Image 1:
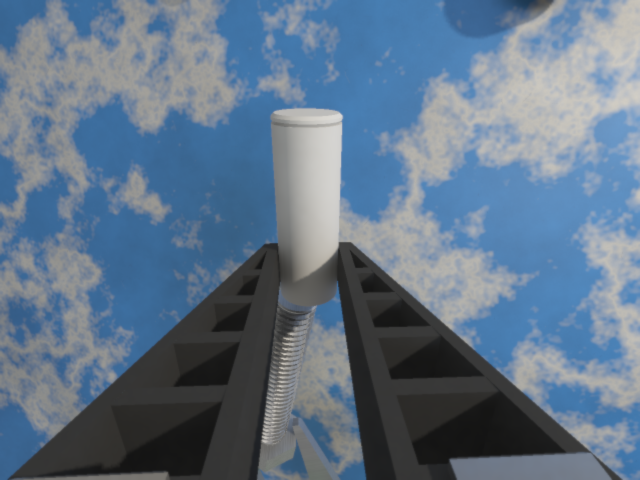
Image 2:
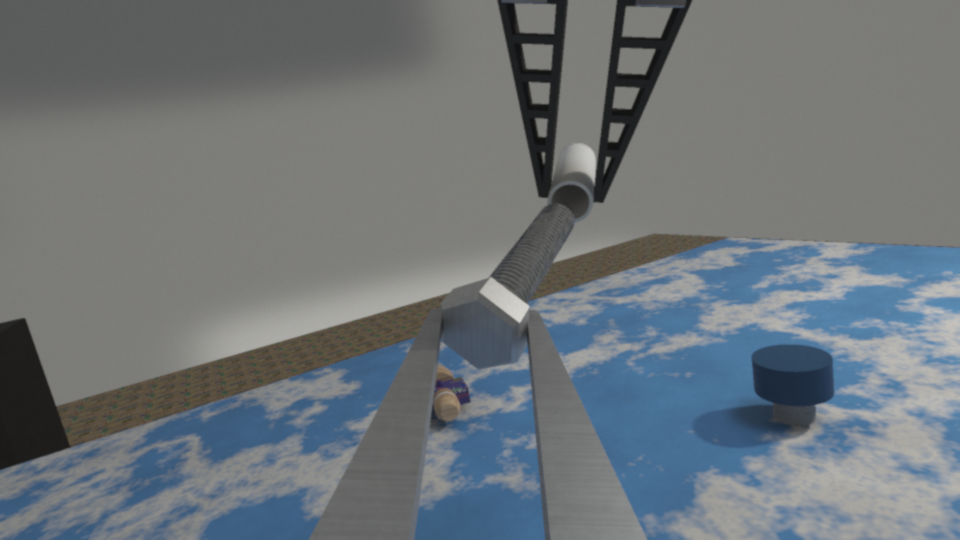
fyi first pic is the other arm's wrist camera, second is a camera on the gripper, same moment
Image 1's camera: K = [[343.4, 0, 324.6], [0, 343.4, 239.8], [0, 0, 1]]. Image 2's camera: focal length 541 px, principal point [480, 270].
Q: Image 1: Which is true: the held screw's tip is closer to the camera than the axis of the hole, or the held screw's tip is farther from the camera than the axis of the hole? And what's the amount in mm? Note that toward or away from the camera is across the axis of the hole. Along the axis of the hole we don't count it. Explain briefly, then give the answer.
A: Image 1: tip at [296, 298], hole at [309, 288]
Image 2: tip at [557, 219], hole at [570, 202]
Let g be the gap along the axis, d the offset away from image 1's camera, and s the offset to the right in image 1
s ≈ -4.4 mm
In image 1 it looks 3.4 mm out along the axis: 0.82 g - 0.58 d - 0.01 s = 3.4
In image 2 it looks 8.0 mm out along the axis: 0.38 g + 0.93 d - 0.03 s = 8.0
Solving: g = 7.8 mm, d = 5.3 mm
Answer: Farther, 5.3 mm

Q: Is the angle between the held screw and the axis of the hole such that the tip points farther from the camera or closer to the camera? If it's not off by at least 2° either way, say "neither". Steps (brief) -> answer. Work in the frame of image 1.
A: Tip at [296, 298]
50 mm back along its center line: [278, 389]
If it were straight, that would be at [300, 391]
The difference has a component of 1.5 px farther from the camera
At about 1.94 px/mm, that's 1.5 / 1.94 = 0.8 mm
Its rear end leans asin(0.8 / 50) = 1° that way, so its tip points closer to the camera
Answer: neither

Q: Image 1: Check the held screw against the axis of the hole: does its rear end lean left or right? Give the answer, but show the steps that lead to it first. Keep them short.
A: Tip at [296, 298]
50 mm back along its center line: [278, 389]
If it were straight, that would be at [300, 391]
The difference has a component of 21.9 px left
At about 2.31 px/mm, that's 21.9 / 2.31 = 9.5 mm
Its rear end leans asin(9.5 / 50) = 11° that way, so its tip points right
Answer: Left
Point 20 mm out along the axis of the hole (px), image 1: [309, 333]
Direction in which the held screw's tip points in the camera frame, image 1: [0.20, -0.87, -0.45]
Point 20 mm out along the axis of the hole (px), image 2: [567, 221]
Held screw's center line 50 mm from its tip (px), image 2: [518, 275]
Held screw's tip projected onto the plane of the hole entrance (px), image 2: [558, 212]
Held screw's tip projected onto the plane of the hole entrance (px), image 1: [296, 280]
